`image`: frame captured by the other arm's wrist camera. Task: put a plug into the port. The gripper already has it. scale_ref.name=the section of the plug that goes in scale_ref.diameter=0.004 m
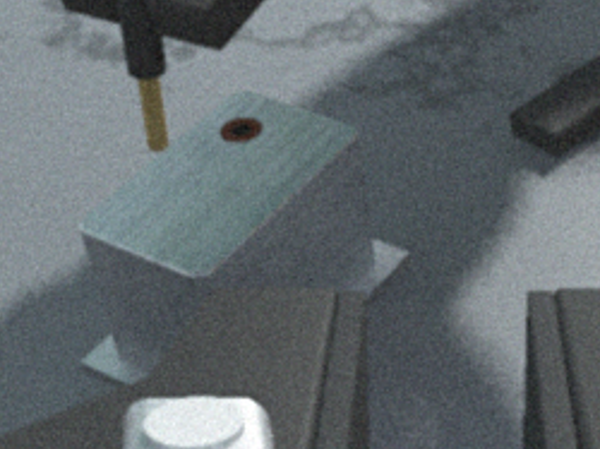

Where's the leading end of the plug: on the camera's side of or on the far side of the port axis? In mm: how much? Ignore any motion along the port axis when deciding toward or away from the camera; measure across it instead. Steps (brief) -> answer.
Bottom at (158, 147), port at (241, 130)
Gap along the axis ≈ 19.0 mm
Pushed straight in, it lands at (177, 224)
Its miss has a component of 80.1 px towards the camera
Scale that way ≈ 2.94 px/mm
Offset = 80.1 / 2.94 = 27.2 mm
Answer: camera's side, 27.2 mm

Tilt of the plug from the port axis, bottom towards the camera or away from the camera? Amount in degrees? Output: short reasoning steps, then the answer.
If it were straight, the plug would be seen about 55° from end-on
It's seen about 52° from end-on
Its rear end leans 55 - 52 = 3° towards the camera, so its bottom points away from the camera
Answer: away, 3 deg

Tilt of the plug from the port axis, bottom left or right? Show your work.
Bottom at (158, 147)
30 mm back along its center line: (138, 12)
If it were straight, that would be at (124, 9)
The difference has a component of 13.3 px right
At about 5.81 px/mm, that's 13.3 / 5.81 = 2.3 mm
Its rear end leans asin(2.3 / 30) = 4° that way, so its bottom points left
Answer: left

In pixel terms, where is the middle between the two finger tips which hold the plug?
(129, 14)

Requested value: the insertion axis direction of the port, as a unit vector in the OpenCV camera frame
[0.07, 0.74, 0.67]

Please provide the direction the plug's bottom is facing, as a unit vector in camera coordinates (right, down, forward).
[-0.02, 0.72, 0.69]
